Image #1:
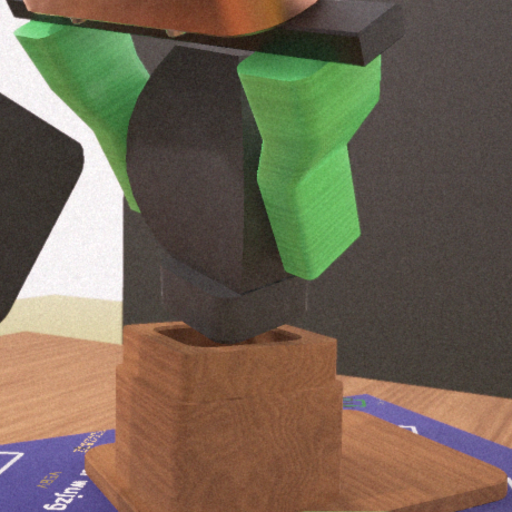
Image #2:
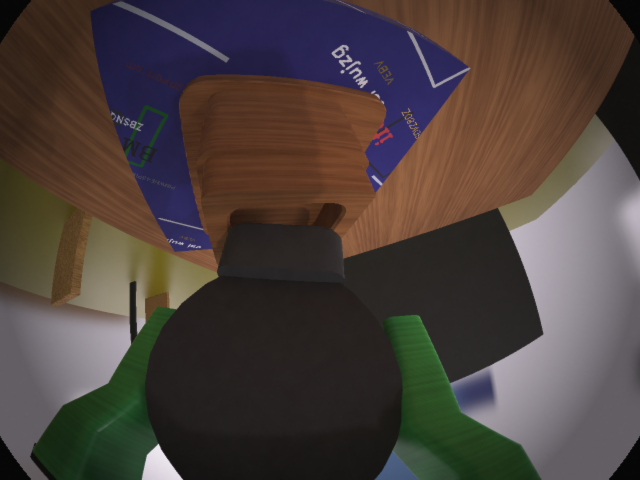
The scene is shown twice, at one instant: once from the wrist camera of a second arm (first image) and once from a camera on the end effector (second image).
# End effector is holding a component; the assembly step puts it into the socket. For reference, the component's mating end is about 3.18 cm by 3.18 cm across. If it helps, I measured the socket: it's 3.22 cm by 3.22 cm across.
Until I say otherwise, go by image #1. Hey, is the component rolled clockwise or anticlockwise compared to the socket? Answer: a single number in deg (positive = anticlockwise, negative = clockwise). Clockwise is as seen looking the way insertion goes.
11
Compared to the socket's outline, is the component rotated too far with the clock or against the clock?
against
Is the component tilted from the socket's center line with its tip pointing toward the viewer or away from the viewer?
Away
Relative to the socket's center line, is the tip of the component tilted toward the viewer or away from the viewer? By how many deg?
19° away
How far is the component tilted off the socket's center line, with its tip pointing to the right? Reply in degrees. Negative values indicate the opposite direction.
1
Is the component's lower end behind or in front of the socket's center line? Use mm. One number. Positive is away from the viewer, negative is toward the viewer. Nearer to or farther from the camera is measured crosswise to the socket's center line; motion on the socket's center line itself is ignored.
1.2
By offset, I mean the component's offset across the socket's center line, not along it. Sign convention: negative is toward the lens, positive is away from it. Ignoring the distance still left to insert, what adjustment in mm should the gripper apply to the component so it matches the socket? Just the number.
-1.2
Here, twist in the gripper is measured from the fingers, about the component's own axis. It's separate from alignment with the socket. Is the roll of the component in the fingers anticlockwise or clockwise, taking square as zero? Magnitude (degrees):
5° clockwise
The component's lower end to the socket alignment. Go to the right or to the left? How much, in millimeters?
2.1 mm left
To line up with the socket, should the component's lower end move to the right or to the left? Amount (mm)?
2.1 mm left
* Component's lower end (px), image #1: [234, 309]
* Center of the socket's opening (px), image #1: [226, 332]
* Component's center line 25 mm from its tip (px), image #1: [234, 225]
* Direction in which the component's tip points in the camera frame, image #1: [-0.01, 0.92, 0.39]
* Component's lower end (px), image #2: [285, 256]
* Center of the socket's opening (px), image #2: [283, 235]
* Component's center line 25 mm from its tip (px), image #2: [278, 335]
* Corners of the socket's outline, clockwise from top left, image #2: [229, 208], [349, 204], [317, 251], [233, 258]
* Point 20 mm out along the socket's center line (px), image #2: [295, 297]
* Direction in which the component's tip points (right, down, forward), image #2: [0.00, -0.79, 0.61]
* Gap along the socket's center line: 6.2 mm
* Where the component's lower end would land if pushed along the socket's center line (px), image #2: [282, 238]
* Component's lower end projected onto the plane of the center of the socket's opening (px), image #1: [233, 332]
